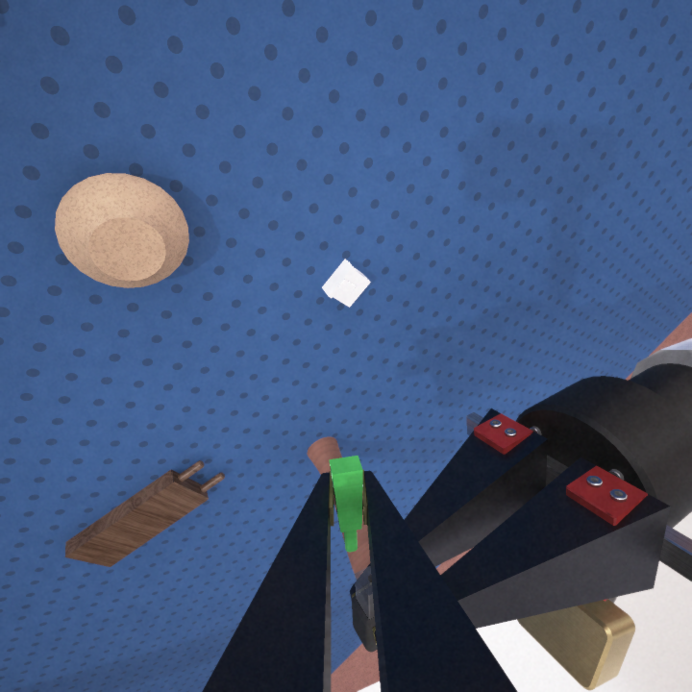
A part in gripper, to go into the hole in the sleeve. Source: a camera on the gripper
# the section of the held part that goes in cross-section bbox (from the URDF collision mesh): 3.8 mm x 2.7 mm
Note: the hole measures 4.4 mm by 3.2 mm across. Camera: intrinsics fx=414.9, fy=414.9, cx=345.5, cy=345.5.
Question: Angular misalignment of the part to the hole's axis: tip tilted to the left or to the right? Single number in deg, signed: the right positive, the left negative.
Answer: 0.7
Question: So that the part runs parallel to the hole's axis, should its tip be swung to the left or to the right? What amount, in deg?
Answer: 0.7° left
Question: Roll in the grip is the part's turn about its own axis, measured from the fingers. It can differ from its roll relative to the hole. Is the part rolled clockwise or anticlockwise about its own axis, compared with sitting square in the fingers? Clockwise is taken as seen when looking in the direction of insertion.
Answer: Anticlockwise
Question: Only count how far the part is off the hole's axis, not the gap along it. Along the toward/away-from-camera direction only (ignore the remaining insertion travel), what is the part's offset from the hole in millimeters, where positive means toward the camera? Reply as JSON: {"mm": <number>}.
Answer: {"mm": -0.7}
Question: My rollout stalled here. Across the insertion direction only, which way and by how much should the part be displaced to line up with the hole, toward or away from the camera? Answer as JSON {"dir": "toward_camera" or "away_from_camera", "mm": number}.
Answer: {"dir": "toward_camera", "mm": 0.7}
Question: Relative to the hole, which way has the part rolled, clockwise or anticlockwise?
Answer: Clockwise
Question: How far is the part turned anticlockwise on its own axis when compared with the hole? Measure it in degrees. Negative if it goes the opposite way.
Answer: -18.2
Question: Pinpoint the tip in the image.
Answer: [351, 548]
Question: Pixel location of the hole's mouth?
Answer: [374, 577]
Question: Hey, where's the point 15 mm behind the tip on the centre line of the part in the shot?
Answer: [348, 508]
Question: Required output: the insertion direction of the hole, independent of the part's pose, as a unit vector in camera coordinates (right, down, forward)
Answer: [0.05, 0.93, 0.35]
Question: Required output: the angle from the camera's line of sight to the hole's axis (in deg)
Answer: 40.1
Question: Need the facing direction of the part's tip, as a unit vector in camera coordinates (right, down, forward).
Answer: [0.06, 0.94, 0.33]
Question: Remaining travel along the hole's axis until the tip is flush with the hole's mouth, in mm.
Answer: 11.5 mm
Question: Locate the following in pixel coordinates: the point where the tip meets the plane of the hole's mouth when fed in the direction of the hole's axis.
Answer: [353, 576]
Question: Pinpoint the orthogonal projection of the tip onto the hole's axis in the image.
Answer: [373, 549]
